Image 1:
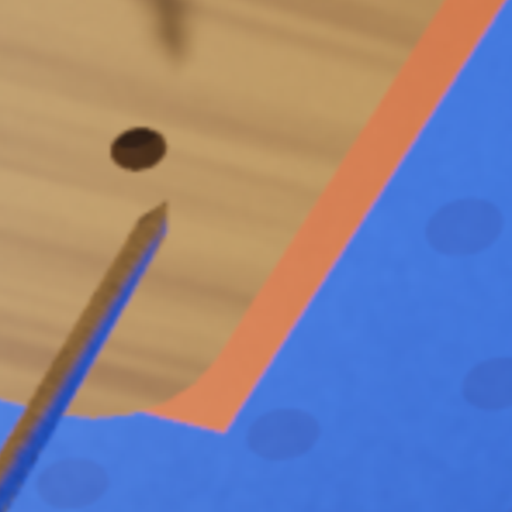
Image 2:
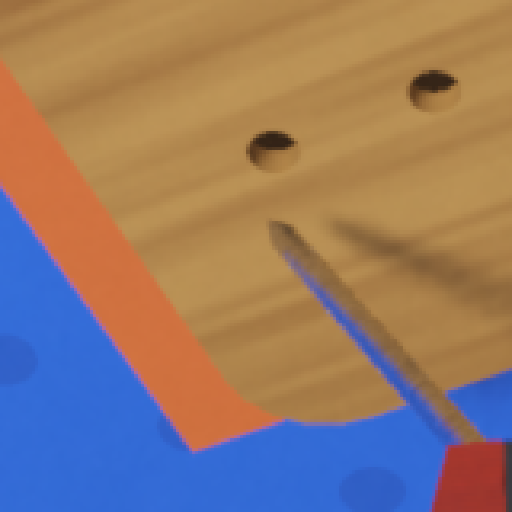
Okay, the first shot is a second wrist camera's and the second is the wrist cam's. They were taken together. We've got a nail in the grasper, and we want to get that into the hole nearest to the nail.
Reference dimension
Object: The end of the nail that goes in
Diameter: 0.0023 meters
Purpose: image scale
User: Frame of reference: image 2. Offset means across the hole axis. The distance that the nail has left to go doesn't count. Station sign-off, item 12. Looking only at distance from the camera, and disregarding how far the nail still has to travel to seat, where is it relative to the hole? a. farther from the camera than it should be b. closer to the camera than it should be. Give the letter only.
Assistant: a
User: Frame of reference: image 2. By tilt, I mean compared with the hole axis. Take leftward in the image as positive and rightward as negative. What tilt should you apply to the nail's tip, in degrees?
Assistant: -22°
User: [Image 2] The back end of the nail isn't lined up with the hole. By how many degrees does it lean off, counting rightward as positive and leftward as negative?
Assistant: +22°
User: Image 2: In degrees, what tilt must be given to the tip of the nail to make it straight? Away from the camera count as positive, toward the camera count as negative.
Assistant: -20°
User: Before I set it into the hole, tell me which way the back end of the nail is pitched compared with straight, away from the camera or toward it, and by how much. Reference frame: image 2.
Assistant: Toward the camera by 20°
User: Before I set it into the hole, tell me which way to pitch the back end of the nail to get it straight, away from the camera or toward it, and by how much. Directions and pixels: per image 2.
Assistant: Away from the camera by 20°
